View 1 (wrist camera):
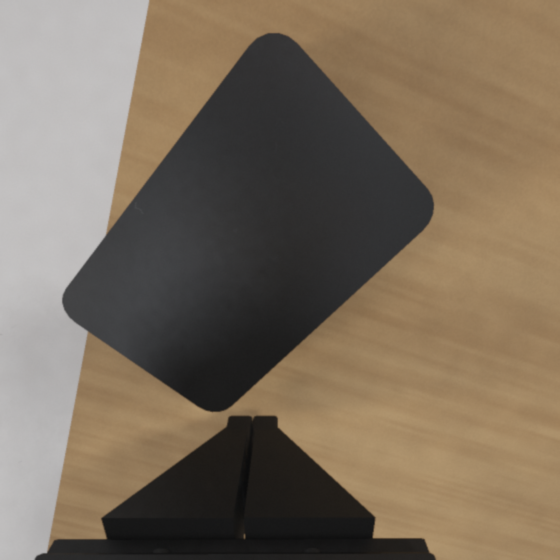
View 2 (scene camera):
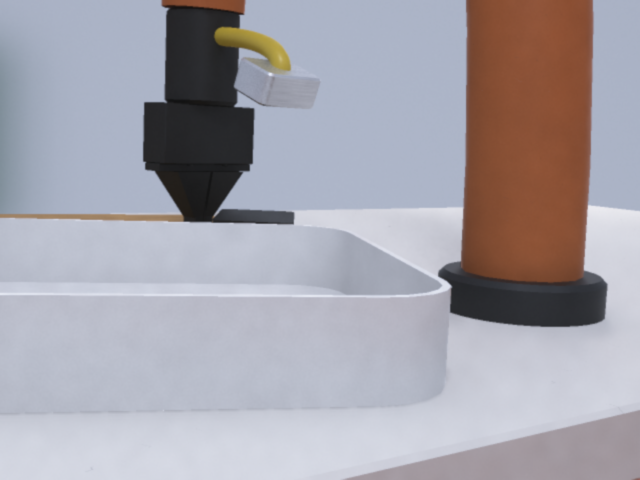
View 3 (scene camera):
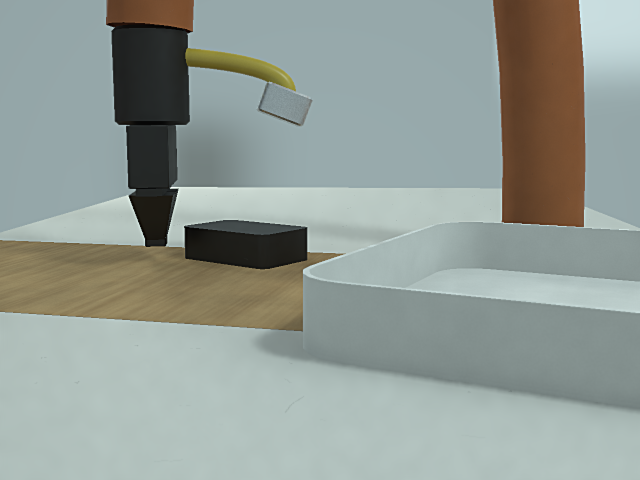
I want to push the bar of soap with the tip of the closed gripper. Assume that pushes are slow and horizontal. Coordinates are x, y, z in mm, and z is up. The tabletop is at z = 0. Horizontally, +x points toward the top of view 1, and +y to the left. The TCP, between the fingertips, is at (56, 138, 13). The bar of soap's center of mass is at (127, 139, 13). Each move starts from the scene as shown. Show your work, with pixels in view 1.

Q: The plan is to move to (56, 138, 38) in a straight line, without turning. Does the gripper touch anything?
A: Path of the gripper's tip: (253, 432) to (247, 497)
Height above the table: 13 mm to 38 mm
Nothing is in the way.
Answer: No.

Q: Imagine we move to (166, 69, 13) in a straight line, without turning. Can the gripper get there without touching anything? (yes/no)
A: Path of the gripper's tip: (253, 432) to (509, 99)
Height above the table: 13 mm to 13 mm
After 15 mm, a finger hits the bar of soap at (225, 409).
Answer: no

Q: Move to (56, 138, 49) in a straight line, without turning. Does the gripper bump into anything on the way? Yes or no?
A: Path of the gripper's tip: (253, 432) to (243, 536)
Height above the table: 13 mm to 49 mm
Nothing is in the way.
Answer: No
